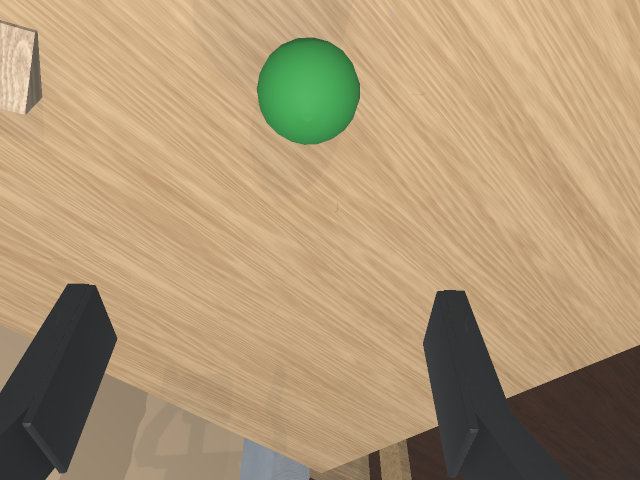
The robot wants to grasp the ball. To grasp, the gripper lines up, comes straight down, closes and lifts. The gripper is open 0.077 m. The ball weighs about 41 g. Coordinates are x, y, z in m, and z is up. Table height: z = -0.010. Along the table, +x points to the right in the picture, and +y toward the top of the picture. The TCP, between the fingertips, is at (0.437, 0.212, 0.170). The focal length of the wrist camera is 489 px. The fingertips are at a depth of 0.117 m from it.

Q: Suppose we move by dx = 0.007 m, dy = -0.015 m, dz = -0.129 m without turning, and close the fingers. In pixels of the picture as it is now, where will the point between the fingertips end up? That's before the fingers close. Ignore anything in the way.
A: (309, 115)

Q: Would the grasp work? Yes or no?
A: No

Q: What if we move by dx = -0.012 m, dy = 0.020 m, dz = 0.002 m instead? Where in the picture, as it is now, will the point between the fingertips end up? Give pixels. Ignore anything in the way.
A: (205, 259)
